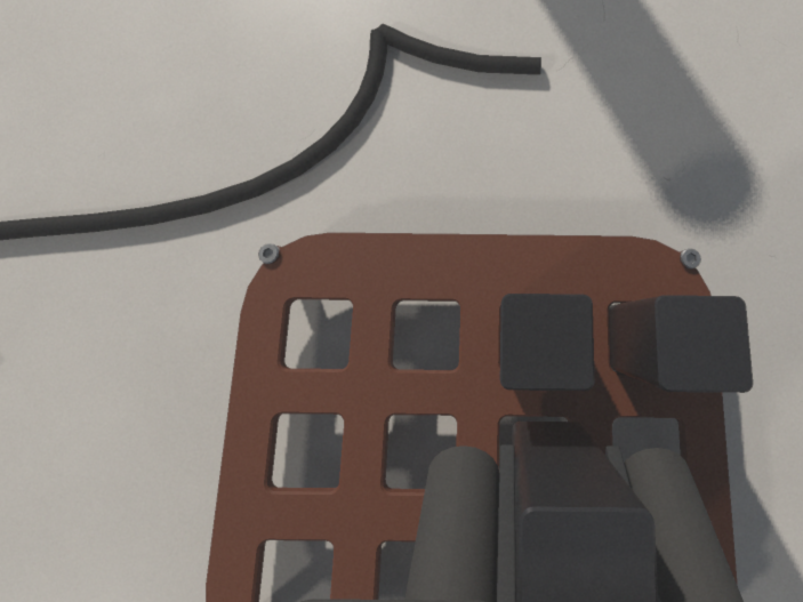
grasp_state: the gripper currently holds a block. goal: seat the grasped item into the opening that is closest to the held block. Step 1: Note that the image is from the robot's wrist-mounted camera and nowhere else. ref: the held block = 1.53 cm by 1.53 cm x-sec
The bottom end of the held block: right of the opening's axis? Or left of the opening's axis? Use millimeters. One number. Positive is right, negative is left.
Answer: +3
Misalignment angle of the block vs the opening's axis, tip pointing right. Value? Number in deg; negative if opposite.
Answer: -0.2
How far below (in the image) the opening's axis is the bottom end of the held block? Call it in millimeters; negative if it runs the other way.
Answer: 0
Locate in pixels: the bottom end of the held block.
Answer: (548, 459)
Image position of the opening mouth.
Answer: (534, 455)
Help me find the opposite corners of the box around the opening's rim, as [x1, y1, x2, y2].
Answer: [498, 416, 570, 494]
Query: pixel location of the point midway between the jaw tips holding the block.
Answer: (558, 482)
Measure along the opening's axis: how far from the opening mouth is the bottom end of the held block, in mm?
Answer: Can't tell exactly from nearly end-on: roughly 0 to 15 mm. A look from the side would settle it.
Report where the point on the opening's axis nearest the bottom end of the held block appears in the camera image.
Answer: (536, 462)
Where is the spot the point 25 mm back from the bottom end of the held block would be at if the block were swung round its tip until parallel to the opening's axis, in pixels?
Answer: (559, 496)
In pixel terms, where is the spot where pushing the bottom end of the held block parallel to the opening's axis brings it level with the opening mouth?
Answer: (545, 452)
